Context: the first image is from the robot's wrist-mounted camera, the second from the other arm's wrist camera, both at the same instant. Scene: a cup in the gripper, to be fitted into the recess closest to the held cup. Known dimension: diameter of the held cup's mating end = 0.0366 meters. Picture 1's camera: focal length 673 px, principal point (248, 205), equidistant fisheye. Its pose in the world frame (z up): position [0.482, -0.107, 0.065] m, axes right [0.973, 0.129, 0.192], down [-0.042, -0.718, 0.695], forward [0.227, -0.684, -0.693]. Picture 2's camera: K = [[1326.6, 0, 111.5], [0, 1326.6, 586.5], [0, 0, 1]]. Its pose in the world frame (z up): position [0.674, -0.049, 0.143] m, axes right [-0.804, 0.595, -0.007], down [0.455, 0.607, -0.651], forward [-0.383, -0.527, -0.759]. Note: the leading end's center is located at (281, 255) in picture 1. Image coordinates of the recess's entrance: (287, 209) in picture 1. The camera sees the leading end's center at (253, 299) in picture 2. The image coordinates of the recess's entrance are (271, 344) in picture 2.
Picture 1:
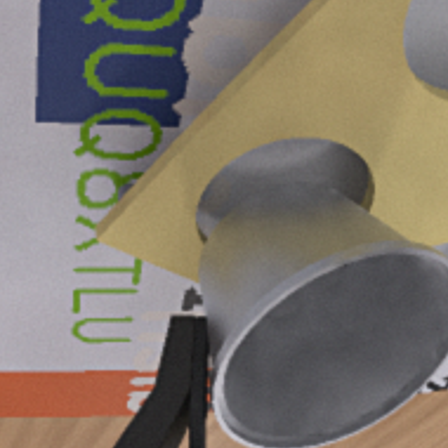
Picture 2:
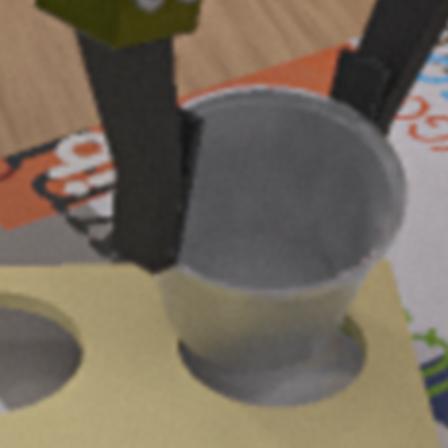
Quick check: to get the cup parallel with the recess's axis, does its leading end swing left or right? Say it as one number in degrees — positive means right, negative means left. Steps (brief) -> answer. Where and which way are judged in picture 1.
Leading end at (281, 255)
30 mm back along its center line: (343, 354)
If it were straight, that would be at (316, 375)
The difference has a component of 31.9 px right
At about 5.47 px/mm, that's 31.9 / 5.47 = 5.8 mm
Its rear end leans asin(5.8 / 30) = 11° that way, so its leading end points left
So: 11
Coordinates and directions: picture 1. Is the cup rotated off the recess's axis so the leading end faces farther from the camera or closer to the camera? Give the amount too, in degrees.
6° farther
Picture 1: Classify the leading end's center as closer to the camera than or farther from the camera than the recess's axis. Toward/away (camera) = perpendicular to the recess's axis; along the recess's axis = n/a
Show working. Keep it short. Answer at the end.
Picture 1: leading end at (281, 255), recess at (287, 209)
Picture 2: leading end at (253, 299), recess at (271, 344)
Let g be the gap along the axis, d the offset away from picture 1's camera, and s the offset to the right in picture 1
s ≈ -4.1 mm
In picture 1 it looks 8.8 mm out along the axis: 0.74 g + 0.68 d + 0.01 s = 8.8
In picture 2 it looks -4.6 mm across the axis (right is positive): -0.91 d - 0.4 s = -4.6
Solving: g = 5.6 mm, d = 6.9 mm
So: farther
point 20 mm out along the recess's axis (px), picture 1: (311, 283)
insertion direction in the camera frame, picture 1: [-0.19, -0.69, 0.69]
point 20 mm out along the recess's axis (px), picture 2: (280, 262)
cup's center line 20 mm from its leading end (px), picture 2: (261, 231)
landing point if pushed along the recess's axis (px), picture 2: (251, 322)
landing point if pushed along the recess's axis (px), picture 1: (275, 236)
